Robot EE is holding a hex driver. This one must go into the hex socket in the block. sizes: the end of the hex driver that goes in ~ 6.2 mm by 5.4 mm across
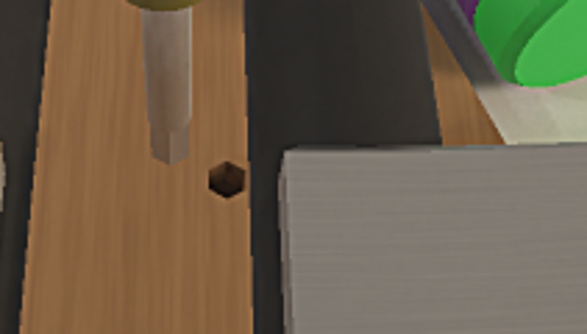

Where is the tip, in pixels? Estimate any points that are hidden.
[170, 148]

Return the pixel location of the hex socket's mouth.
[227, 179]

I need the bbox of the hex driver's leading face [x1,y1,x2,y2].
[151, 130, 189, 165]

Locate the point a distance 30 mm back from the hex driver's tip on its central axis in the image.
[166, 32]

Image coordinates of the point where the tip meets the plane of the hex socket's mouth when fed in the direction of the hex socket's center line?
[168, 177]

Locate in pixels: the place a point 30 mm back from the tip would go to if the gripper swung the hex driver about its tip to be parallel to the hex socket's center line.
[178, 43]

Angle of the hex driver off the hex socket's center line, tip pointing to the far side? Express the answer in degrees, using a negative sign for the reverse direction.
-3

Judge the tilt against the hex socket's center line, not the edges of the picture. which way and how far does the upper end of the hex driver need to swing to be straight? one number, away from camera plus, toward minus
-3°

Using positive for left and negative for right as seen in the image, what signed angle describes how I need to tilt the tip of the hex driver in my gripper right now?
3°

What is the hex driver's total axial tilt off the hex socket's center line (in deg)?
4°
